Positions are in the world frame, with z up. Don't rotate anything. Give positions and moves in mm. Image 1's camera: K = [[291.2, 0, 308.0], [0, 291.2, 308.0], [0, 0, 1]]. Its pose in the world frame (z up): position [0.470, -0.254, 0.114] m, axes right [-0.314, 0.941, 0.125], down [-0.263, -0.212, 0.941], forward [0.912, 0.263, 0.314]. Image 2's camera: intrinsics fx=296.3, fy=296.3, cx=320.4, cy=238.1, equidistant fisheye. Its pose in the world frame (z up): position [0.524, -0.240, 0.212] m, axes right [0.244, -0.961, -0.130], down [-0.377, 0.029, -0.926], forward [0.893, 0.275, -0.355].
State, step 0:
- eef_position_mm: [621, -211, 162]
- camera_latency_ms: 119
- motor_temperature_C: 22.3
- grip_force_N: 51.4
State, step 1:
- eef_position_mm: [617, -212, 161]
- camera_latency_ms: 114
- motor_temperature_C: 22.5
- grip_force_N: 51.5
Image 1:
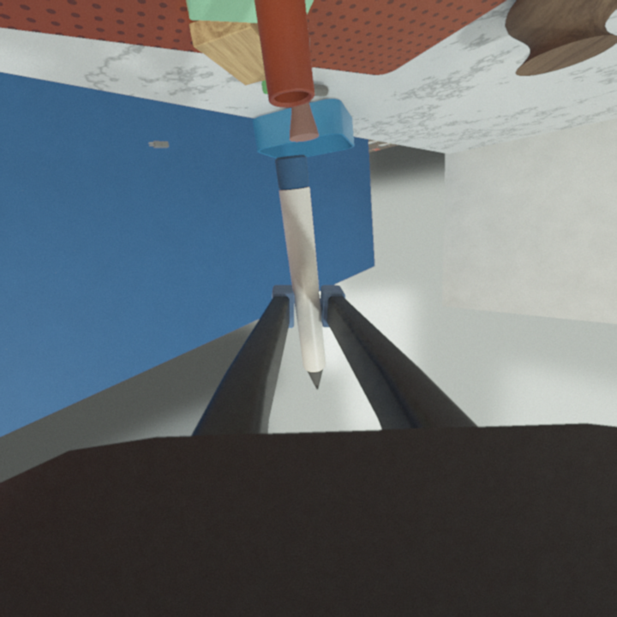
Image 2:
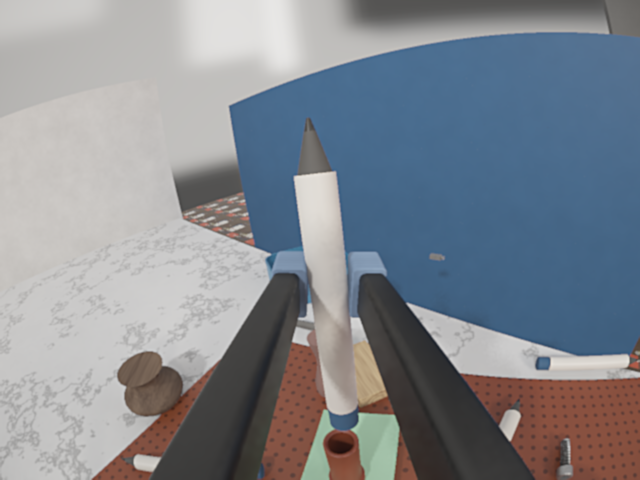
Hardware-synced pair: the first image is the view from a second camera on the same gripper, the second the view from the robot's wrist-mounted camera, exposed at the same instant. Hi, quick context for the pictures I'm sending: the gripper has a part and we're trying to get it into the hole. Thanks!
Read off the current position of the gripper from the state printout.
[617, -212, 161]
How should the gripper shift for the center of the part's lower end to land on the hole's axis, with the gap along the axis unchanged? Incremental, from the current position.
[-1, 3, 0]
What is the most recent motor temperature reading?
22.5 C
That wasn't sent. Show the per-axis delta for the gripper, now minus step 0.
[-4, -1, -1]
